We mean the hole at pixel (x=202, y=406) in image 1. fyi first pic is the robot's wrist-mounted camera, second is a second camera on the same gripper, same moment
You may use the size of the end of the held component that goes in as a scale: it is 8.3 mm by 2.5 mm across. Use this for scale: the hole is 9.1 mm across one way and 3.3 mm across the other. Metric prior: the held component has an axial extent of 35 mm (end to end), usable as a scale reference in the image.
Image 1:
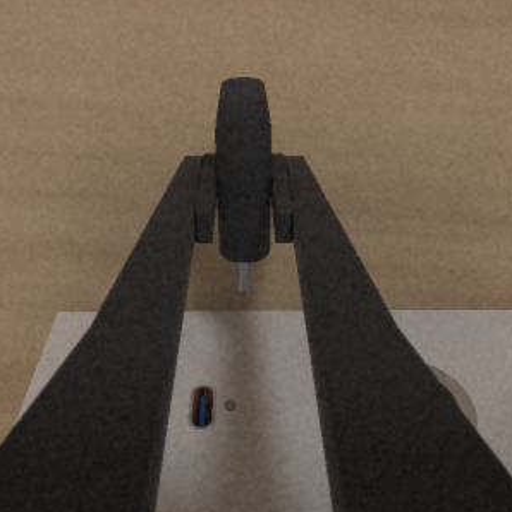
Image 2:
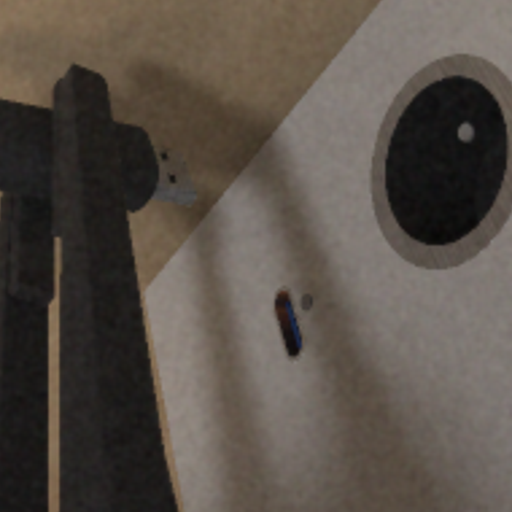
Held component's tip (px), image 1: [245, 276]
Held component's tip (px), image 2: [185, 177]
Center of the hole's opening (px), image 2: [288, 323]
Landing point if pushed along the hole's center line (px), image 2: [292, 208]
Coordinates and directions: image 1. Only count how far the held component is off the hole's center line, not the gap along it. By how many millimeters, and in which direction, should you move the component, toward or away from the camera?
12.5 mm toward the camera
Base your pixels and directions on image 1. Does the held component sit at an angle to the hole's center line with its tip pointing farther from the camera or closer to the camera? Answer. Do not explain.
Farther
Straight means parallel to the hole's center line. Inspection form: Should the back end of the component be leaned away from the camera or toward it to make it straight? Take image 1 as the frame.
The back end should be leaned 7° away from the camera.
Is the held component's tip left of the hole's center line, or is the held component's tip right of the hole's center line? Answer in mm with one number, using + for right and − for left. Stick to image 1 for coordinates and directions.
7.5
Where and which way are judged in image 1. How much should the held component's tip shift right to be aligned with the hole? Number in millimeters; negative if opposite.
-7.5
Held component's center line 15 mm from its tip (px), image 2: [83, 159]
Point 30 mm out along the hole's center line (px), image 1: [196, 248]
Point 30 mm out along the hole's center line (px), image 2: [78, 270]
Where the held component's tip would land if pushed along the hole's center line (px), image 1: [245, 354]
